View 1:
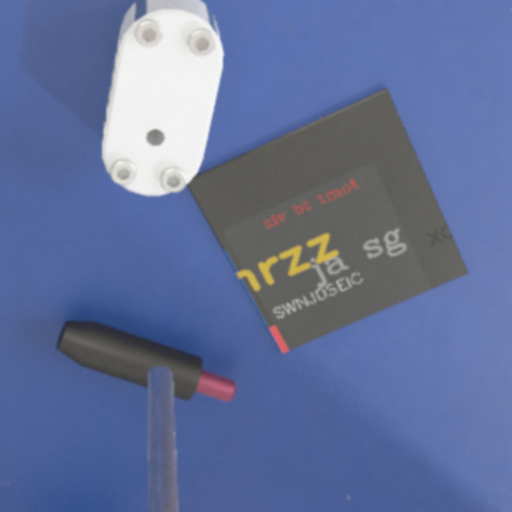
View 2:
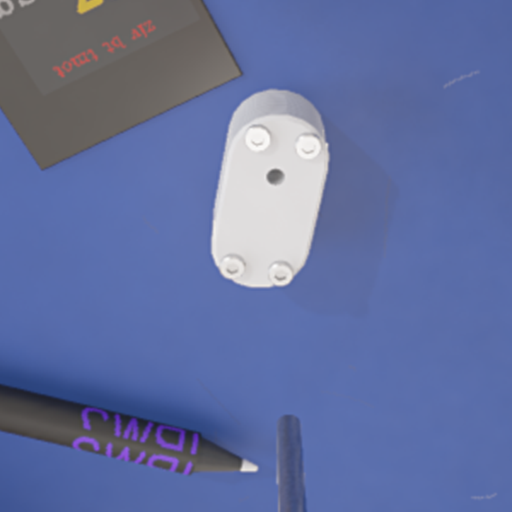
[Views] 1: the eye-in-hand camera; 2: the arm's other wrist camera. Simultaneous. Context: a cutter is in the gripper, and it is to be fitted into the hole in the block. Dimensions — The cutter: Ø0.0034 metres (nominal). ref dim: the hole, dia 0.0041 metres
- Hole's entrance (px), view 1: (155, 137)
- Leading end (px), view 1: (160, 373)
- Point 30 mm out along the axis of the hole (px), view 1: (156, 206)
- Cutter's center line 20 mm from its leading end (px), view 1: (163, 496)
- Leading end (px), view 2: (288, 423)
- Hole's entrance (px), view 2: (275, 177)
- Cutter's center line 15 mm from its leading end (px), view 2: (292, 499)
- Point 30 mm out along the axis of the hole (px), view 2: (279, 248)
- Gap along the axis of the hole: 77.2 mm
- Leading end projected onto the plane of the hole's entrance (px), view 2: (274, 177)
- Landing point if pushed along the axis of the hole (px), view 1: (156, 137)
